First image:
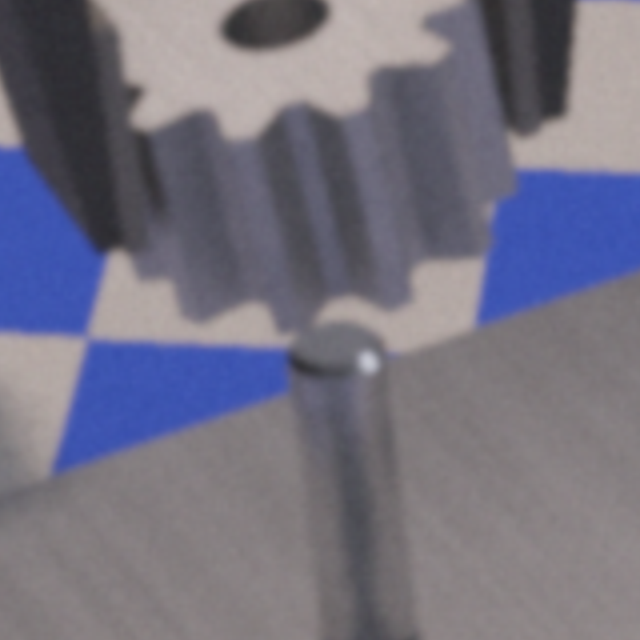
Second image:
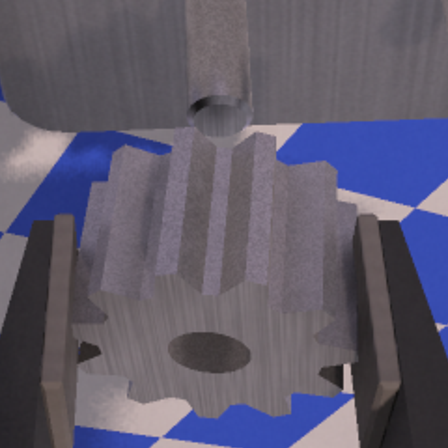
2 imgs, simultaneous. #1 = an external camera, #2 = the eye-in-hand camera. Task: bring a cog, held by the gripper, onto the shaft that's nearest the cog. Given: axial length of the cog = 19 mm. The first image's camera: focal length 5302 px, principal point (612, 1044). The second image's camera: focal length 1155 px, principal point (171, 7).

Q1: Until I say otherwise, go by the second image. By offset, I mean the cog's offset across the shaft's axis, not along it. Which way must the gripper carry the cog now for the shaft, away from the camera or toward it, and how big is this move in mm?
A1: Toward the camera, 0.9 mm.
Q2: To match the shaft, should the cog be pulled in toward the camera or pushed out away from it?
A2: Pulled in
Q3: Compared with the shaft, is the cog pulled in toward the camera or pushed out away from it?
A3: Pushed out
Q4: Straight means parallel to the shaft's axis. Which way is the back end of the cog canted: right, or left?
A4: It's canted left.
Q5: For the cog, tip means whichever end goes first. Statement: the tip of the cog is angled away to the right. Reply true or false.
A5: true
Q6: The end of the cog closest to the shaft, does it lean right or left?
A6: It leans right.
